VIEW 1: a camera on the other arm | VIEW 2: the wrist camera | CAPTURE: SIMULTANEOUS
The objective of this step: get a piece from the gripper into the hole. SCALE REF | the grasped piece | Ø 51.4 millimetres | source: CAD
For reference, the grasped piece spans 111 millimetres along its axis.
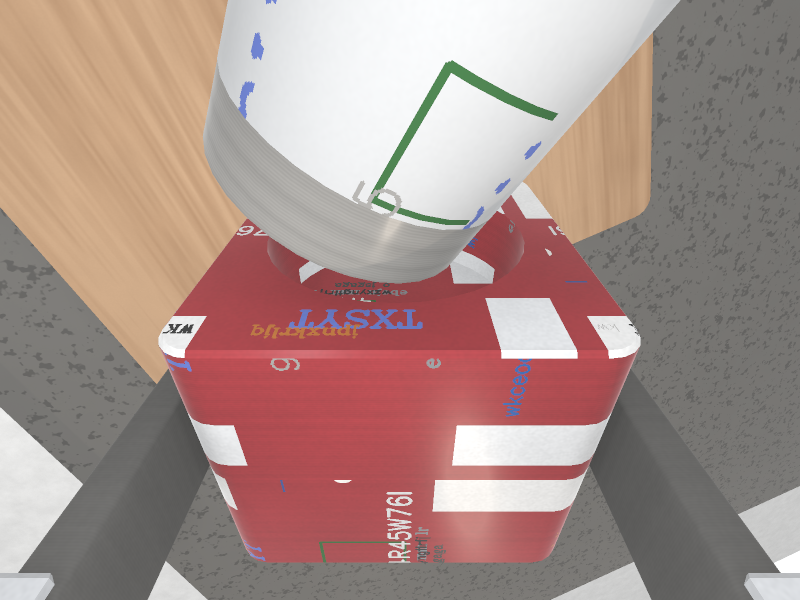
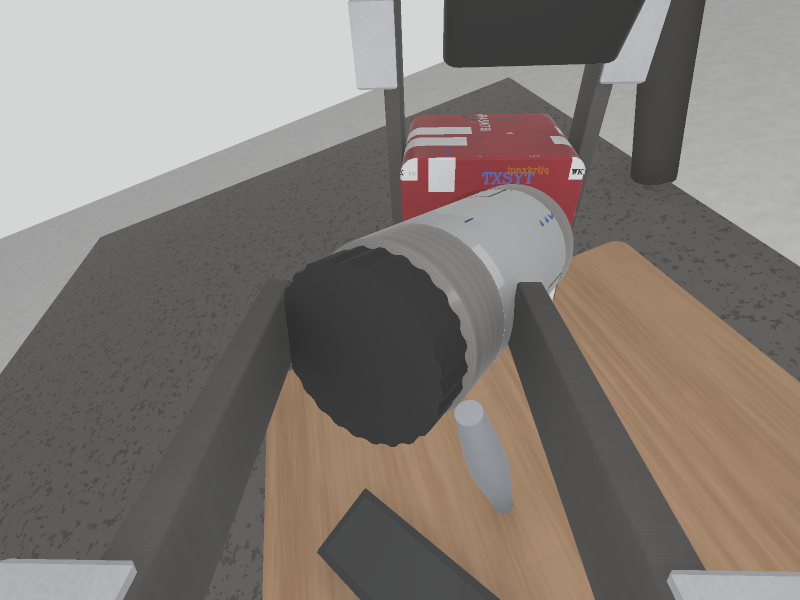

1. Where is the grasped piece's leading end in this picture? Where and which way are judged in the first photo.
[345, 185]

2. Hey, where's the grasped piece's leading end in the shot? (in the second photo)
[513, 243]

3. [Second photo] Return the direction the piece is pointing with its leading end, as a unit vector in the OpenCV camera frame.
[0.55, -0.35, 0.76]

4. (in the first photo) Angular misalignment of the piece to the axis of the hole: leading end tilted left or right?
Left

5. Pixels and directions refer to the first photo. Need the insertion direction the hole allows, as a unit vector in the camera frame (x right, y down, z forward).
[0.00, 0.83, 0.56]

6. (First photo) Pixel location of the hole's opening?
[396, 231]

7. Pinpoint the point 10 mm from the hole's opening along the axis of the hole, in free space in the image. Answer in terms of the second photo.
[487, 257]

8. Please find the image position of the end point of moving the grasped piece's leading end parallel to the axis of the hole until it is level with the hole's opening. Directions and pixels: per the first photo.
[350, 252]

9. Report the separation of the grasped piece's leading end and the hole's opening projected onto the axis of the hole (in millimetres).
15

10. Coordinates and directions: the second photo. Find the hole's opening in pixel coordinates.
[485, 245]

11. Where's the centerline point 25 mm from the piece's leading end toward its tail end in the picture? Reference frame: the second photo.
[491, 258]

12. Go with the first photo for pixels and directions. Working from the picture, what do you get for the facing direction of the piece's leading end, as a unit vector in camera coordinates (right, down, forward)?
[-0.47, 0.58, 0.66]

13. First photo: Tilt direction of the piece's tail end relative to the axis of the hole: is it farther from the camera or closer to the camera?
Closer

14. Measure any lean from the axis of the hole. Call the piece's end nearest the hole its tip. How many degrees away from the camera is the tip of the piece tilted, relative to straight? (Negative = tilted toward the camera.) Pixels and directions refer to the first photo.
17°

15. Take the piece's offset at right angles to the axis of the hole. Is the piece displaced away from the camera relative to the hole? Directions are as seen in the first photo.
No

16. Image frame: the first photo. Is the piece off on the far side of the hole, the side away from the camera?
No

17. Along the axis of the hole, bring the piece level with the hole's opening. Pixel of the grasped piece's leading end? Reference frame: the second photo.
[508, 226]

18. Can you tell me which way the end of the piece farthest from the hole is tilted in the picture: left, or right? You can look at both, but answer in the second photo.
Left

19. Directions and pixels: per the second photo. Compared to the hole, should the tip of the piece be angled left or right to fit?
Left.
